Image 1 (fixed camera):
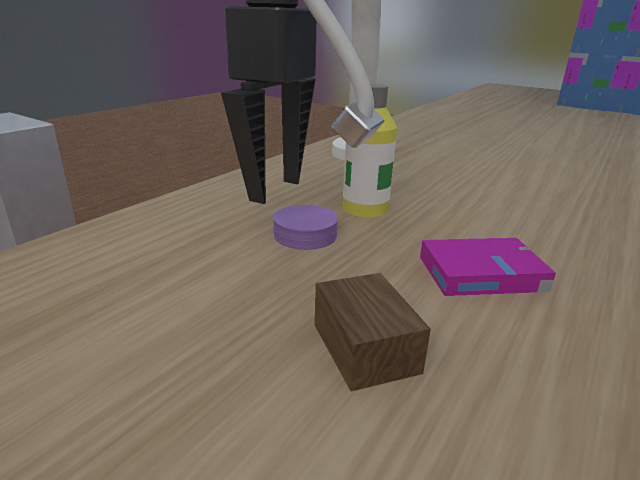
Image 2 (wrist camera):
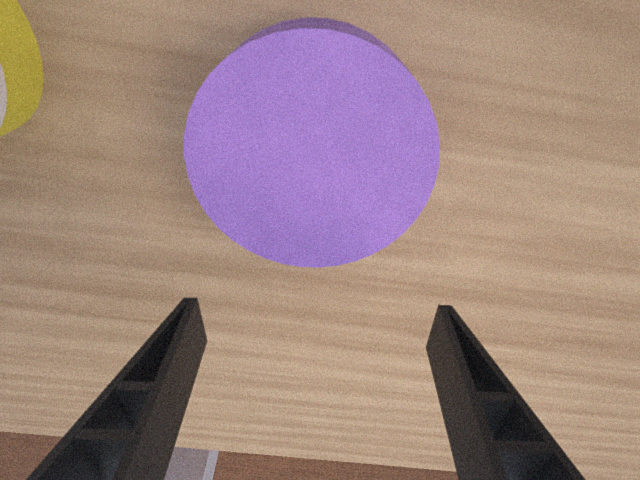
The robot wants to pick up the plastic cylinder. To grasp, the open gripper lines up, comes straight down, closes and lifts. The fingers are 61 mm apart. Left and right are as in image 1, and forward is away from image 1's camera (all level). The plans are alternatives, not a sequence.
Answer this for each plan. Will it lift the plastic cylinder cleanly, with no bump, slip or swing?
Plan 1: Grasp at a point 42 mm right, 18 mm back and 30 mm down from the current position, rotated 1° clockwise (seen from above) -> No
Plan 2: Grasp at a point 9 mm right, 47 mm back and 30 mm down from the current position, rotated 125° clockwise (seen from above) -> No
